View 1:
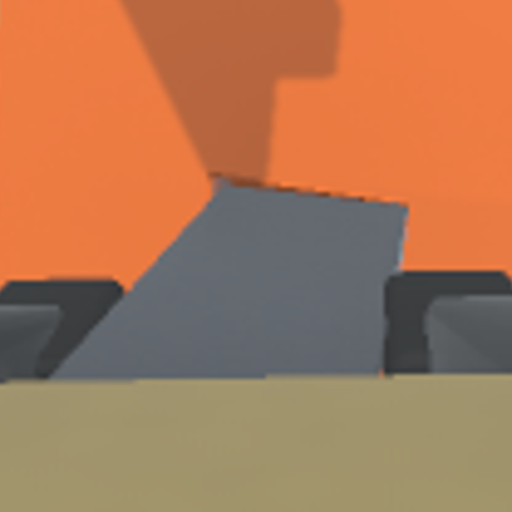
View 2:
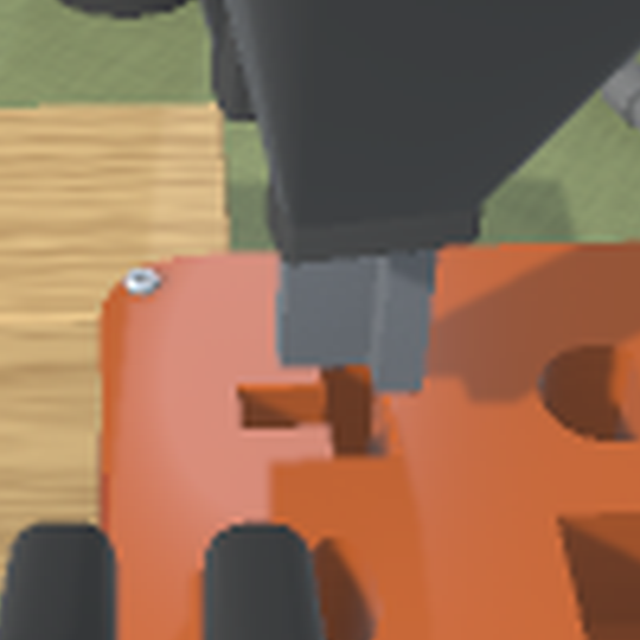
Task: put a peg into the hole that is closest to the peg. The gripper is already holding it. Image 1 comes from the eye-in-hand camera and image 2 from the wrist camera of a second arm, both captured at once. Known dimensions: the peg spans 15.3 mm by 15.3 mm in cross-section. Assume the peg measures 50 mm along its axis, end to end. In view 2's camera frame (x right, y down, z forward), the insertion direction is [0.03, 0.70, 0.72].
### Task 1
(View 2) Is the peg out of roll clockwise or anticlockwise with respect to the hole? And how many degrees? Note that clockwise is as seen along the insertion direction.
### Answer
Anticlockwise, 3°
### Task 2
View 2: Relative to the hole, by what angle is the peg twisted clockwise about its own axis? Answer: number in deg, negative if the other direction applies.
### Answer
-3
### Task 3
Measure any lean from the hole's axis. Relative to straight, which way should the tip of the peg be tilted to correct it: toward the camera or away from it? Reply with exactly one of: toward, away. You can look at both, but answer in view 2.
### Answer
away
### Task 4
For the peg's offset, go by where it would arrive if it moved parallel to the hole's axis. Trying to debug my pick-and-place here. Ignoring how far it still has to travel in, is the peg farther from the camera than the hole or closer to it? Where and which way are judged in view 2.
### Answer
Closer
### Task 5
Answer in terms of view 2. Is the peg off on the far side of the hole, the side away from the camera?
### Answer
No
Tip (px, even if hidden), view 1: (308, 284)
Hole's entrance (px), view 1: (294, 280)
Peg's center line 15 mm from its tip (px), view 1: (284, 339)
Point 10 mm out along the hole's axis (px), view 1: (289, 316)
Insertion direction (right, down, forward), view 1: [0.02, -0.42, 0.91]
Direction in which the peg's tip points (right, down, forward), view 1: [0.10, -0.38, 0.92]
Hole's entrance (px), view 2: (314, 404)
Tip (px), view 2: (343, 355)
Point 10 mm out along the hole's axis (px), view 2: (318, 341)
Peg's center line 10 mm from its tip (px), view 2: (349, 284)
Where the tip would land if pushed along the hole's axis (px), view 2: (339, 410)
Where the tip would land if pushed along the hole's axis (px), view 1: (312, 253)
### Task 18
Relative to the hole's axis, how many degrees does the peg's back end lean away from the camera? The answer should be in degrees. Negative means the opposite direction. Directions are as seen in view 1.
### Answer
-1
